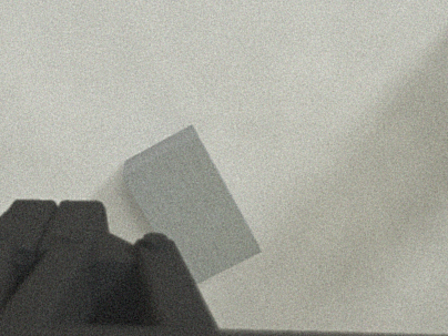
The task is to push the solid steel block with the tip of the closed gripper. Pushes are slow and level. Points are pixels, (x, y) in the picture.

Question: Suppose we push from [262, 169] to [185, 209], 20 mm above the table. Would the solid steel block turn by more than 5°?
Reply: No
